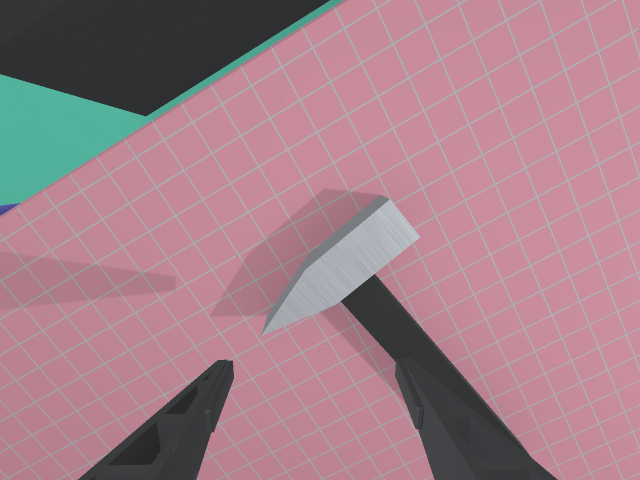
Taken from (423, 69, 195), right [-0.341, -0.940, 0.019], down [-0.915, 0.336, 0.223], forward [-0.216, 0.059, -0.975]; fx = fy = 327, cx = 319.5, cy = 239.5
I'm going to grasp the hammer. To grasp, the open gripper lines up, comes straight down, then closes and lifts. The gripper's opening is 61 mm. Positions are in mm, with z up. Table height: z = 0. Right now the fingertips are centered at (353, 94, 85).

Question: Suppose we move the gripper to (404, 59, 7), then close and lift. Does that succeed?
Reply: No.
